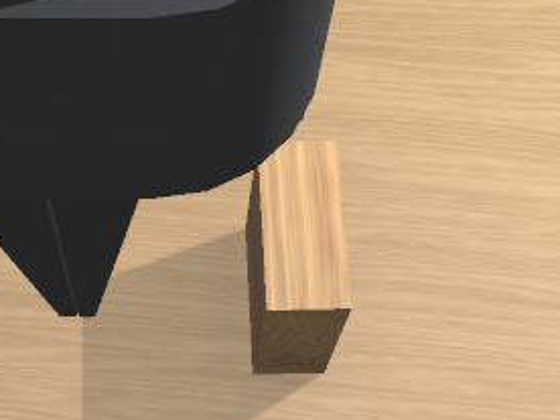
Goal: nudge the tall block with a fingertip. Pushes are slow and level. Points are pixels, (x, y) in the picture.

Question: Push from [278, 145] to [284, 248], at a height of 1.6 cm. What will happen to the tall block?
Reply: It slides along with almost no turn.
